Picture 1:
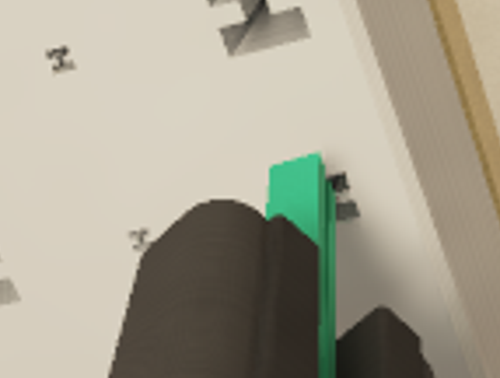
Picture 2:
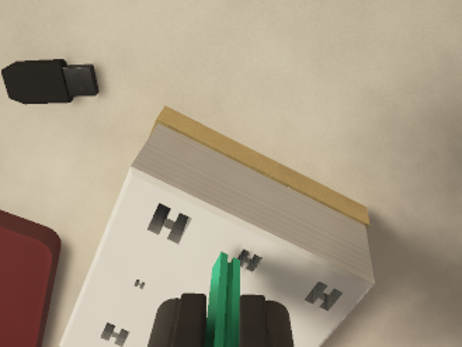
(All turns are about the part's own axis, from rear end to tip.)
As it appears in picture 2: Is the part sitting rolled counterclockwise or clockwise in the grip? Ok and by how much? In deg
26 degrees clockwise
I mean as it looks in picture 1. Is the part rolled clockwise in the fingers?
Yes
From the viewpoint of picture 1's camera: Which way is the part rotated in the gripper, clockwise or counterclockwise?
Clockwise
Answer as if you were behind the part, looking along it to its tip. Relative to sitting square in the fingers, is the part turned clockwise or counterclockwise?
Clockwise
